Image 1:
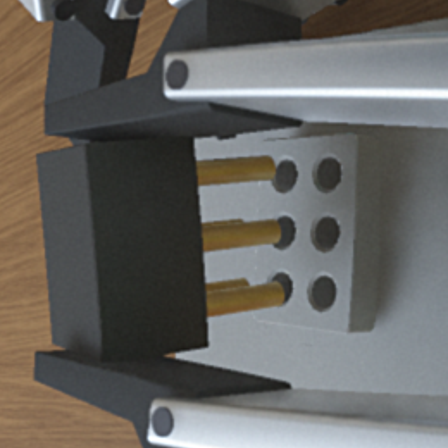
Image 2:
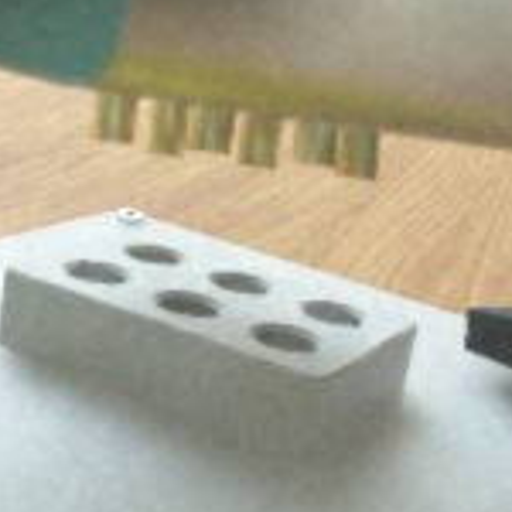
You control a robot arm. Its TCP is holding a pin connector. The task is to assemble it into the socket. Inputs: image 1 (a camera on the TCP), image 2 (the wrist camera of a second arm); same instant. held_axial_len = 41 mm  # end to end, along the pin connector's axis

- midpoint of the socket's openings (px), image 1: [303, 231]
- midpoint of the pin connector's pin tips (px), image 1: [256, 230]
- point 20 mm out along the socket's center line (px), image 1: [238, 226]
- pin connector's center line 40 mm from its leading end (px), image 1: [70, 251]
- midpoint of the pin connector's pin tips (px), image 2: [233, 160]
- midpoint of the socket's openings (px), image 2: [216, 292]
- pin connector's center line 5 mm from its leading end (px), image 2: [240, 115]
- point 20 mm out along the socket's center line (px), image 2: [246, 118]
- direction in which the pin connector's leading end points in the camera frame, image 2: [-0.15, 0.99, -0.04]
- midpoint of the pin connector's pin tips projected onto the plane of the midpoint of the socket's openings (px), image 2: [210, 292]
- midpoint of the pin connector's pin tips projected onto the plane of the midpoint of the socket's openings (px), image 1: [305, 234]
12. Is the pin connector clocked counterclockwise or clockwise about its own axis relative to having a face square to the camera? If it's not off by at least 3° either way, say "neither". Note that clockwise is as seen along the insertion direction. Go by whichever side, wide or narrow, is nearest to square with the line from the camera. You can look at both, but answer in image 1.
clockwise
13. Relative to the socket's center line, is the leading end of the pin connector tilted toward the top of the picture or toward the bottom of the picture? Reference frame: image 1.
up
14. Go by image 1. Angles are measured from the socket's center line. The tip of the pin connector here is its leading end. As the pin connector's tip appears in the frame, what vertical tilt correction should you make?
Tip tilted down
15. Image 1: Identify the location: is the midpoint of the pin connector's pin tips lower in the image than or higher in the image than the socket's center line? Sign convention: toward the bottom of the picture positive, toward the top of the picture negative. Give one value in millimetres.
0.5
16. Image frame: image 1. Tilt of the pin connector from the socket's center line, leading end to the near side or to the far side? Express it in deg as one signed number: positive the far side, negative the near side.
-13
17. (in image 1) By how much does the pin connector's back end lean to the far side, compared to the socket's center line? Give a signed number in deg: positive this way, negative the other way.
13
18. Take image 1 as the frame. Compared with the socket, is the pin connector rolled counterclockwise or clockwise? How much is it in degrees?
counterclockwise, 1°
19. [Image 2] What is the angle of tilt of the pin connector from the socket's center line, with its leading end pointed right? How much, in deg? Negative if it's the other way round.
1
